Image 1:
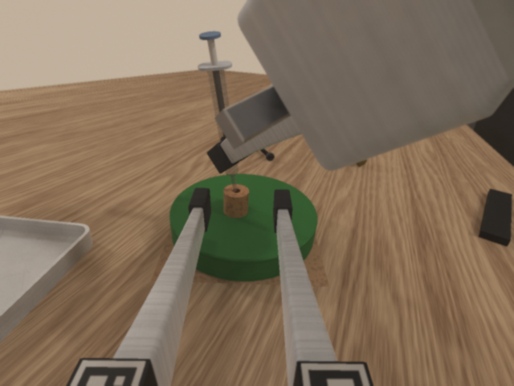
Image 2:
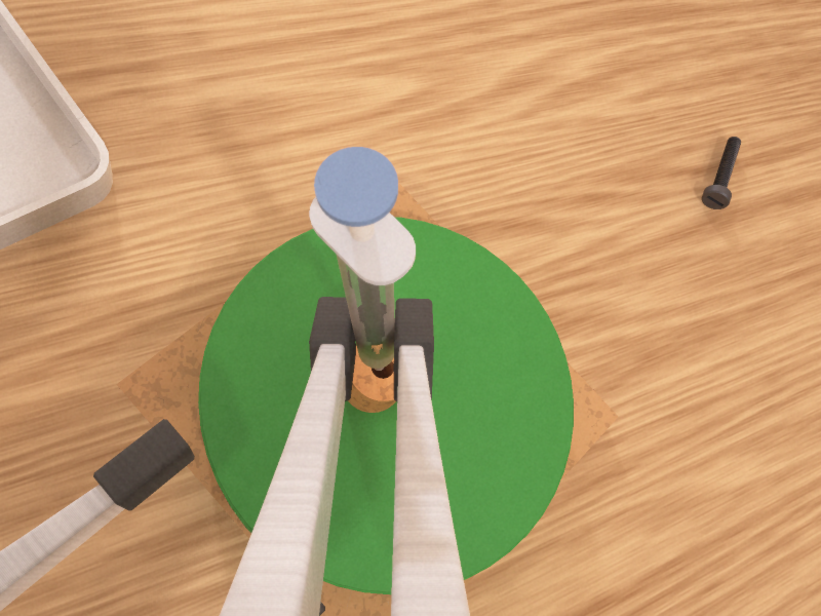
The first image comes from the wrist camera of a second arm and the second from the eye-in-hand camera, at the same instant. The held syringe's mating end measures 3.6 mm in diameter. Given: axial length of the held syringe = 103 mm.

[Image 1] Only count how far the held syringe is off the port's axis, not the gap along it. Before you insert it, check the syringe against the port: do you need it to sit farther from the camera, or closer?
Farther
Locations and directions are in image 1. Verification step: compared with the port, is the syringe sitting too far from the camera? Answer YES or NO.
NO
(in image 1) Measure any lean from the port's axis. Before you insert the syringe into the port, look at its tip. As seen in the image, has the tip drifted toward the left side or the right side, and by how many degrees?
The right side, 8 degrees
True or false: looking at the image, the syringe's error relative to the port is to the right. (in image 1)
False
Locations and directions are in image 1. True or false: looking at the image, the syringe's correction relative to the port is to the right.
True
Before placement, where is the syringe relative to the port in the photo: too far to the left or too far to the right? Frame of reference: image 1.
It's too far to the left.
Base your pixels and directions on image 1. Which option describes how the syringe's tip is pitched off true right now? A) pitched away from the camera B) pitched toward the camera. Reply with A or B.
A
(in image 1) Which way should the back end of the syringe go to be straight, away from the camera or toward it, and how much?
Away from the camera, 8 degrees.
